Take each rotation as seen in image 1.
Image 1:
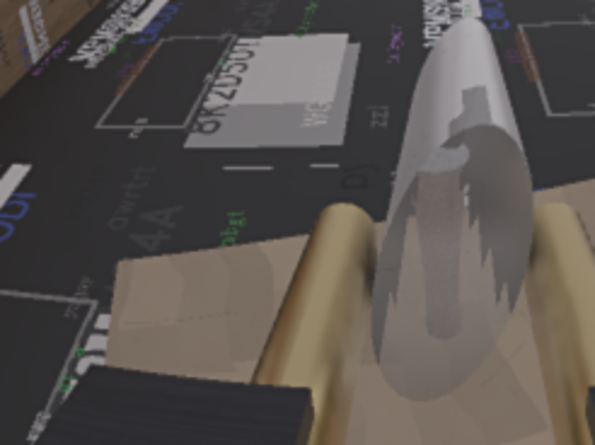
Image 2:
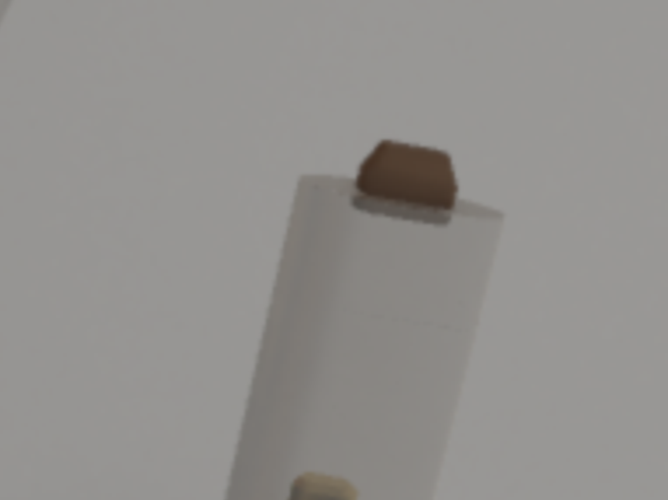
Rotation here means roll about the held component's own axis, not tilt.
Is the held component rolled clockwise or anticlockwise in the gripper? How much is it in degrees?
14 degrees clockwise
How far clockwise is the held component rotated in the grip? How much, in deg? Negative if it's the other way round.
14
